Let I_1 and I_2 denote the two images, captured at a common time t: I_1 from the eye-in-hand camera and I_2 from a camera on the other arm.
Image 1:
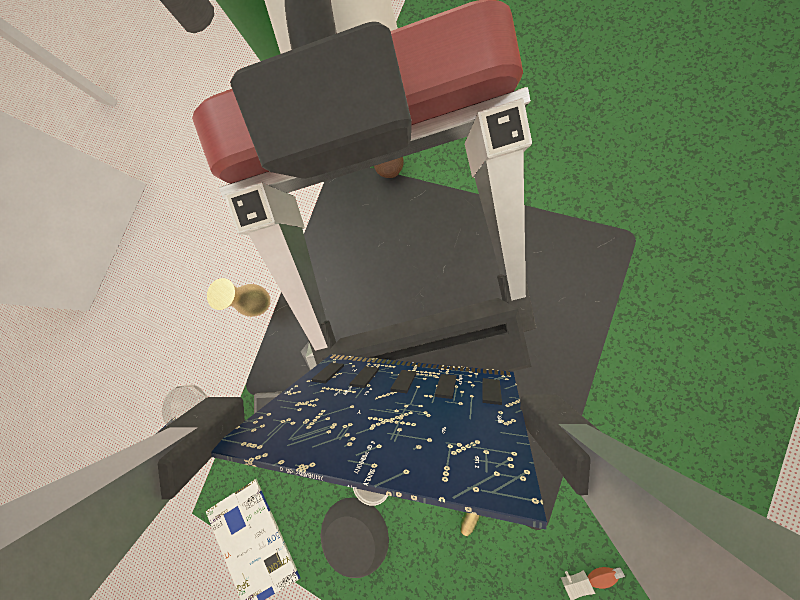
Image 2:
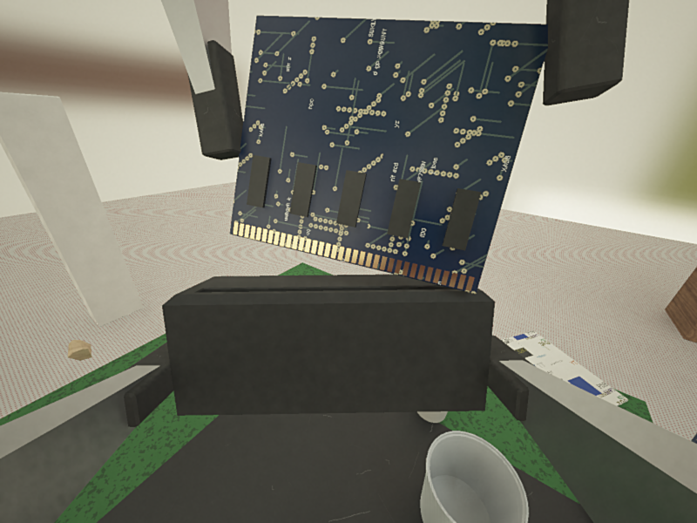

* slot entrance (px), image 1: (416, 350)
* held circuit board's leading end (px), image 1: (415, 363)
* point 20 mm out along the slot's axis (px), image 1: (416, 368)
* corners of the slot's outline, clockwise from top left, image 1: (331, 367), (505, 324), (507, 332), (333, 375)
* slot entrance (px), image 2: (335, 288)
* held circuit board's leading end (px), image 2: (340, 260)
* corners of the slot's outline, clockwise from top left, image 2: (196, 292), (203, 288), (466, 285), (472, 288)
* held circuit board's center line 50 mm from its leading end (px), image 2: (378, 66)
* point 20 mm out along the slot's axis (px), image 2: (334, 214)
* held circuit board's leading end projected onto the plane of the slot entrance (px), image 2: (340, 285)
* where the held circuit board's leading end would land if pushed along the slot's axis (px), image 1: (415, 357)

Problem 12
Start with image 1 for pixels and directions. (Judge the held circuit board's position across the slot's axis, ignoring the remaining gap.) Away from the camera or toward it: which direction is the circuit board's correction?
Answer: Toward the camera.

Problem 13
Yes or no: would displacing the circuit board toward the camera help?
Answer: Yes

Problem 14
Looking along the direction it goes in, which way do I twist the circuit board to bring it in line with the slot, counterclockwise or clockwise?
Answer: Twist it 15° counterclockwise.

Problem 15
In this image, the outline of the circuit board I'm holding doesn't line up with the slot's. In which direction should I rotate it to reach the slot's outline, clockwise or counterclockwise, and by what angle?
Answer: Counterclockwise, 15°.

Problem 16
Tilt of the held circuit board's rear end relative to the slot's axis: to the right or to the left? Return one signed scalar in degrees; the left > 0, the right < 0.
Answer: +11

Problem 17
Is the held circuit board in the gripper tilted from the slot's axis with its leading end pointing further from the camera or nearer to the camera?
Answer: nearer

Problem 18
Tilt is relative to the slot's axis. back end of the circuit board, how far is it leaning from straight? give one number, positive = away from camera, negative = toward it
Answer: +4°
